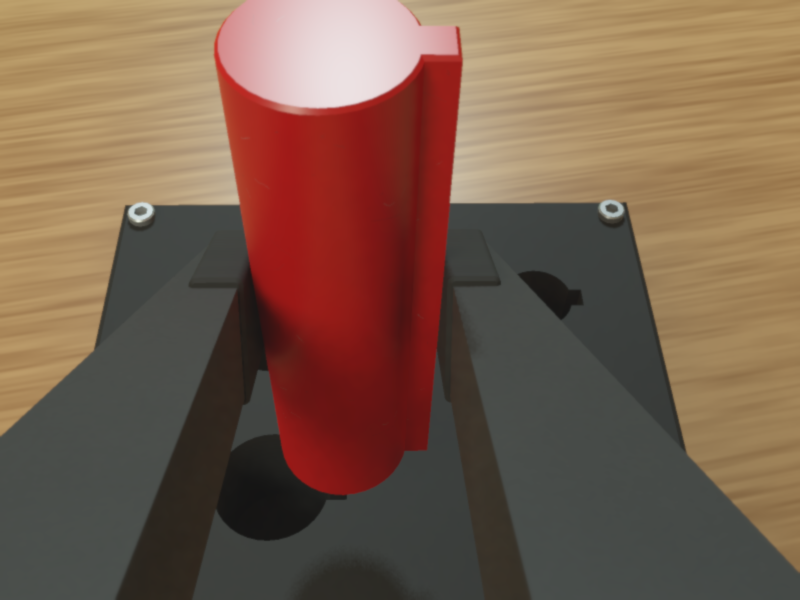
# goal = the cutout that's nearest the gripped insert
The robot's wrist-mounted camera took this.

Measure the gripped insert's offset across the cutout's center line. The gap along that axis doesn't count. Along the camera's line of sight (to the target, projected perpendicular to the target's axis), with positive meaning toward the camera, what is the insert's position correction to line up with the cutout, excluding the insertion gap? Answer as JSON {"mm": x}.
{"mm": -4.1}
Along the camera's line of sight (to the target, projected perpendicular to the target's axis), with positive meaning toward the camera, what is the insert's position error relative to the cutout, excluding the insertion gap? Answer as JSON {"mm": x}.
{"mm": 4.1}
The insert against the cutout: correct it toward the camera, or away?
away
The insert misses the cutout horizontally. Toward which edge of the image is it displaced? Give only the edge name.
right
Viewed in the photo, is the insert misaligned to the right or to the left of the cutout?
Right
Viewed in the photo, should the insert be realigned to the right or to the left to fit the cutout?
Left
